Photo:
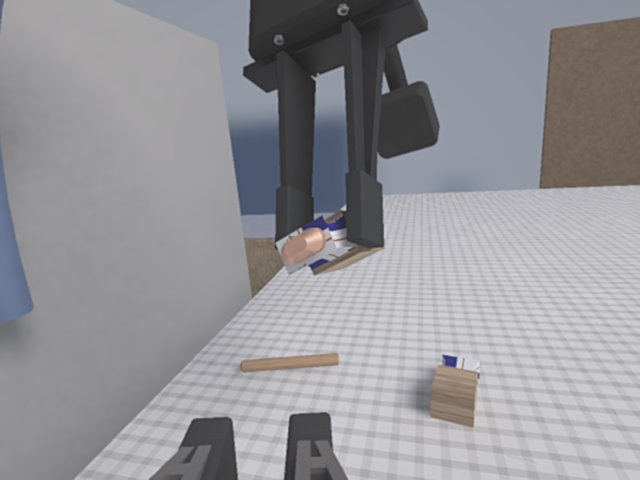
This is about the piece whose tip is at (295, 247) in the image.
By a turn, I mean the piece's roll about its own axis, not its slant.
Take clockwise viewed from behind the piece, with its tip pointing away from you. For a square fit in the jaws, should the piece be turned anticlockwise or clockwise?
anticlockwise
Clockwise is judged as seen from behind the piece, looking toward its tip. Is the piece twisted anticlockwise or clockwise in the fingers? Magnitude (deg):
19 deg clockwise
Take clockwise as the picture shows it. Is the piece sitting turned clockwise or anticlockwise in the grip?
anticlockwise
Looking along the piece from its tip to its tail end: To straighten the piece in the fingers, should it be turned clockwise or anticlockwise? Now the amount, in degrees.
19 deg clockwise
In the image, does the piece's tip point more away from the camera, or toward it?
toward
